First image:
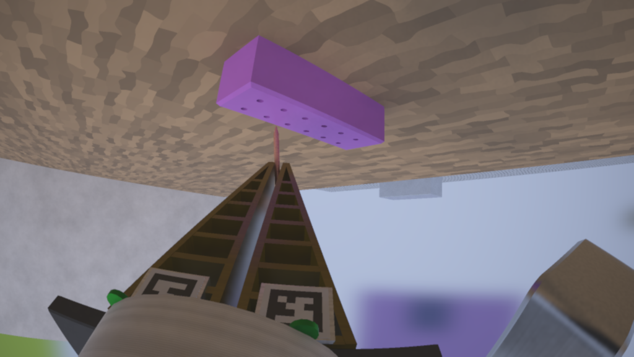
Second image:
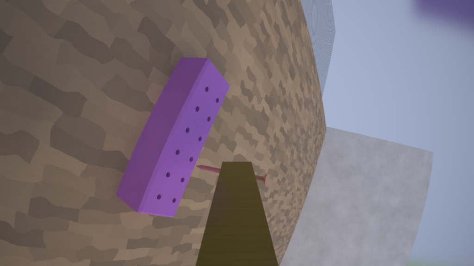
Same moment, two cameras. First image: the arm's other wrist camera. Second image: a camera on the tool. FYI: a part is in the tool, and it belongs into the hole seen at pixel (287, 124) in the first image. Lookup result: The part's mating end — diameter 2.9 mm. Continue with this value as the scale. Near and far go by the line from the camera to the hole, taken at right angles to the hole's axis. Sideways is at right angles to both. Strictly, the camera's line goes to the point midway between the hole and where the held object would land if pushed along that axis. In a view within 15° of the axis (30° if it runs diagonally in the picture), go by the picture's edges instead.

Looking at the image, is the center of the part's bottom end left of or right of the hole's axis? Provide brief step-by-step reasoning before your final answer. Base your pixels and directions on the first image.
Tip at (276, 126), hole at (287, 124)
Gap along the axis ≈ 0.2 mm
Pushed straight in, it lands at (276, 125)
Its miss has a component of 11.3 px left
Scale that way ≈ 1.87 px/mm
Offset = 11.3 / 1.87 = 6.0 mm
=> left

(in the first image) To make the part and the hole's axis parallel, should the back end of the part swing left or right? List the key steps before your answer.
Tip at (276, 126)
20 mm back along its center line: (277, 162)
If it were straight, that would be at (272, 162)
The difference has a component of 4.5 px right
At about 1.89 px/mm, that's 4.5 / 1.89 = 2.4 mm
Its back end leans asin(2.4 / 20) = 7° that way, so its tip points left
=> left

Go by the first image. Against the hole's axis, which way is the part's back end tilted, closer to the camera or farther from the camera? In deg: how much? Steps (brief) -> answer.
If it were straight, the part would be seen about 71° from end-on
It's seen about 75° from end-on
Its back end leans 75 - 71 = 4° farther from the camera, so its tip points closer to the camera
=> farther, 4°

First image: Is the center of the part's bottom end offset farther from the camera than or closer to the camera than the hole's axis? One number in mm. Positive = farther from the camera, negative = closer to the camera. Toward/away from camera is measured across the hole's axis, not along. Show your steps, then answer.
The first image: tip at (276, 126), hole at (287, 124)
The second image: tip at (196, 166), hole at (191, 159)
Let g be the gap along the axis, d the offset away from the first image's camera, and s the offset to the right in the first image
s ≈ -6.1 mm
In the first image it looks 1.5 mm out along the axis: 0.94 g + 0.34 d + 0.01 s = 1.5
In the second image it looks 2.9 mm across the axis (down is positive): -0.55 d - 0.84 s = 2.9
Solving: g = 0.2 mm, d = 4.0 mm
=> 4.0
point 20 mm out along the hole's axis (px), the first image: (284, 161)
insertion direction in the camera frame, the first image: [0.06, -0.98, 0.17]
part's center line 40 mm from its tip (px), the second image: (254, 177)
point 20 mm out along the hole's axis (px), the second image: (217, 169)
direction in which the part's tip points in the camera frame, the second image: [-0.88, -0.08, 0.47]
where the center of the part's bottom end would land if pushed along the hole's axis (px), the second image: (195, 165)

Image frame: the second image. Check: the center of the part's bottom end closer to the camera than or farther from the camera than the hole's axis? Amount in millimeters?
farther, 6.7 mm

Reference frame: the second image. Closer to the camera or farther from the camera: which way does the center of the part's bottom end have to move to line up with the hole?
closer

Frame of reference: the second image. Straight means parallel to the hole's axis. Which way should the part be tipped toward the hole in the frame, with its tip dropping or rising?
rising

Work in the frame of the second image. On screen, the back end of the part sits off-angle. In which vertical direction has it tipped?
Up
